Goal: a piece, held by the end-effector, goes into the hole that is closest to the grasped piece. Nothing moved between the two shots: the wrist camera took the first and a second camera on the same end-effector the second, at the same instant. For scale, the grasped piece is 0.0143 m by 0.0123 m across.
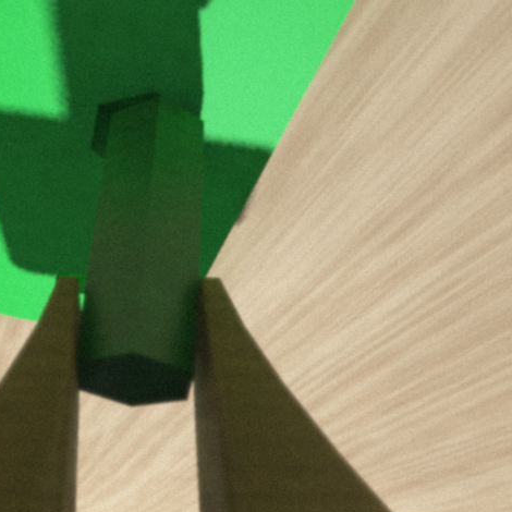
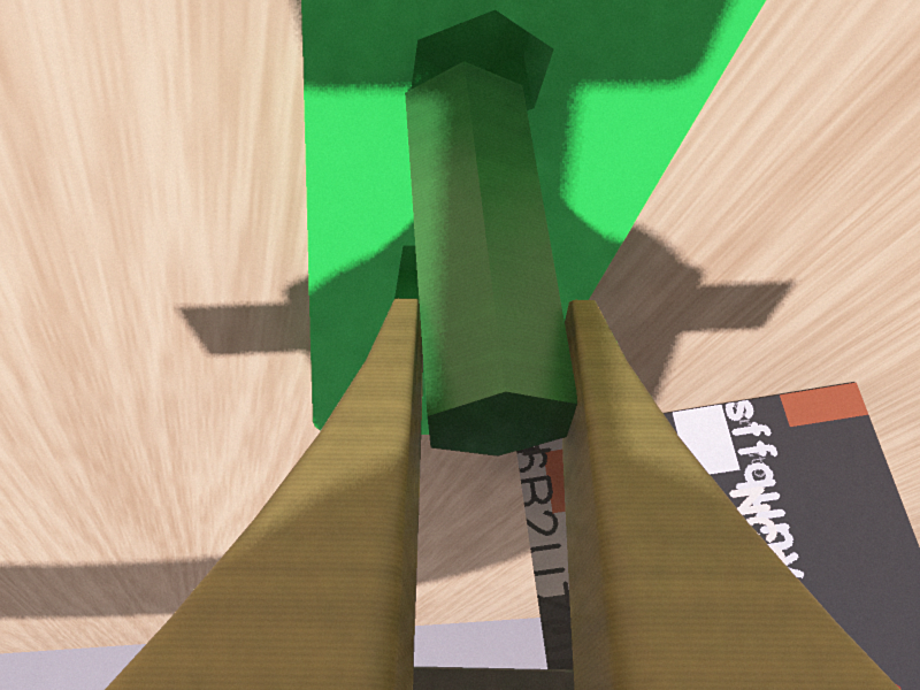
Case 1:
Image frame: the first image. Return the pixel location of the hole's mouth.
(142, 138)
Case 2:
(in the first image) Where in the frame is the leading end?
(156, 138)
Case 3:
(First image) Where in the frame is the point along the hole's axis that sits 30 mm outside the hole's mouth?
(119, 314)
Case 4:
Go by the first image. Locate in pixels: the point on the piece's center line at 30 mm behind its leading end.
(138, 327)
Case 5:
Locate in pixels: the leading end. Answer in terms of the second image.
(463, 114)
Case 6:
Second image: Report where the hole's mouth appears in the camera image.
(479, 76)
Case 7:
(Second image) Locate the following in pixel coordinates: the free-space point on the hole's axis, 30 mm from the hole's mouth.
(517, 317)
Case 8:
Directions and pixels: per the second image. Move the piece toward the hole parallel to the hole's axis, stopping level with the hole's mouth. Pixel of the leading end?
(461, 96)
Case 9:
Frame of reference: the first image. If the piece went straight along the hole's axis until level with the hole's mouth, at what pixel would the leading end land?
(157, 124)
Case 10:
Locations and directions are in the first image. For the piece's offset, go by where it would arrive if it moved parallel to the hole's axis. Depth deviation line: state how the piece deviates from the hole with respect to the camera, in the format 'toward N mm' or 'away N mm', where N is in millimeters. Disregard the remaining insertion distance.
toward 2.7 mm
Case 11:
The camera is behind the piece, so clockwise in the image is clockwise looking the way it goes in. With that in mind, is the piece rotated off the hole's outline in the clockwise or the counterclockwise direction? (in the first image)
It's rotated off in the counterclockwise direction.
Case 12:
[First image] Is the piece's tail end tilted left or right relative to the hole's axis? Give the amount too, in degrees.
right, 0.9 degrees
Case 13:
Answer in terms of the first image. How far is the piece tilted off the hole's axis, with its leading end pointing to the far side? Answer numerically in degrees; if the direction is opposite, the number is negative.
-1.0
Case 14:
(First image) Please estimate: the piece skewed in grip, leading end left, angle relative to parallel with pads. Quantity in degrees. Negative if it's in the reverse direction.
-5.4
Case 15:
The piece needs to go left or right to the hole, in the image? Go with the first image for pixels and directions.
Left
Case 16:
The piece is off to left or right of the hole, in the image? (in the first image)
Right
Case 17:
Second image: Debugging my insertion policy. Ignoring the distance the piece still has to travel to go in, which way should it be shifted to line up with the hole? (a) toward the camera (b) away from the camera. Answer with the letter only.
a
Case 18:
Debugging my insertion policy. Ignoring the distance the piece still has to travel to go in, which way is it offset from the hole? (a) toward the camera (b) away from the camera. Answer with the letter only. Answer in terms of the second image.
b
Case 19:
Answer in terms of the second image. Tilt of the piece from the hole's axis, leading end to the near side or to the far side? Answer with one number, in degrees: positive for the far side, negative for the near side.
+1.1
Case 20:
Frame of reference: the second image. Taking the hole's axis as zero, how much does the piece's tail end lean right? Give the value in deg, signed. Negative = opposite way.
-0.7
